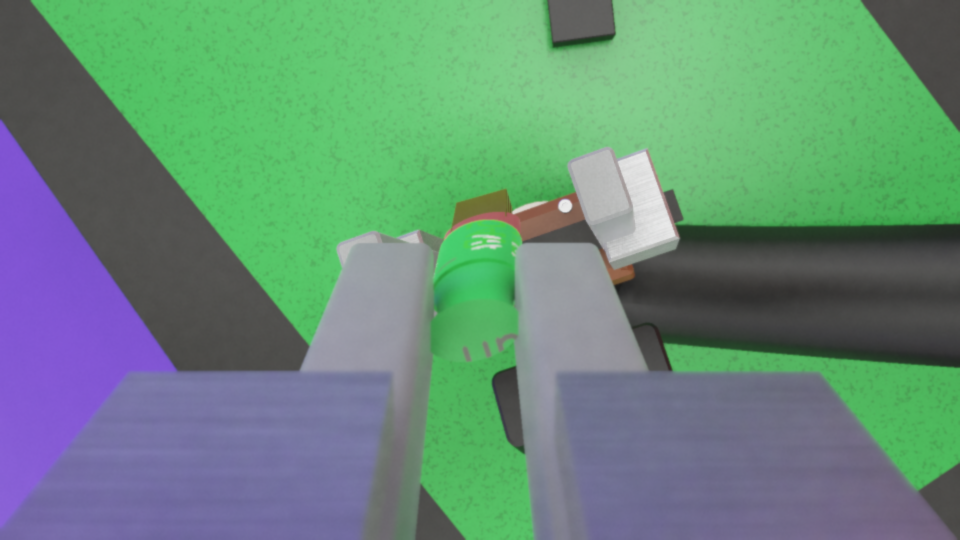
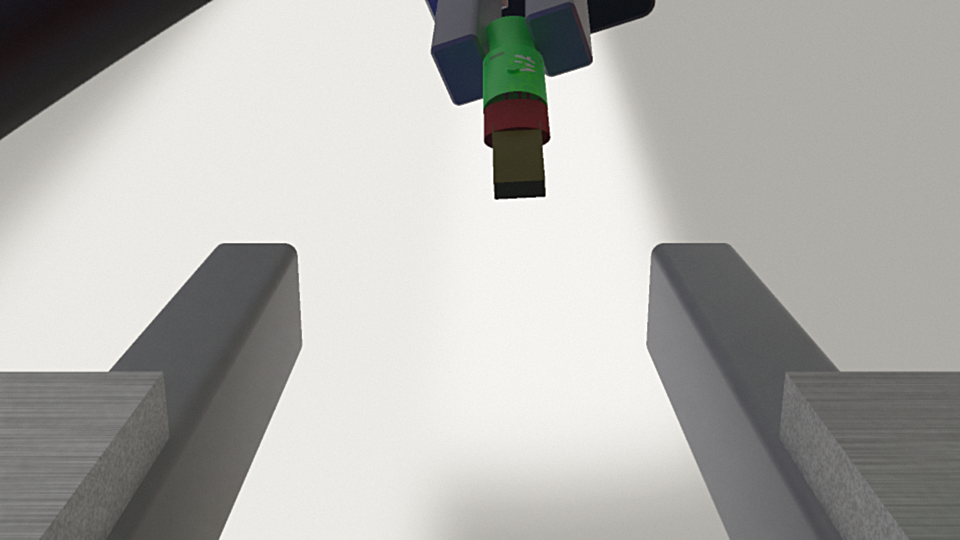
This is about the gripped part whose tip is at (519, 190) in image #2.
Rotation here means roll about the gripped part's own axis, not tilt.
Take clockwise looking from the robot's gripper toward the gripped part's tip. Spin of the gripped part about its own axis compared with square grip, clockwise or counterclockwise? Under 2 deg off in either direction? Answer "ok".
counterclockwise
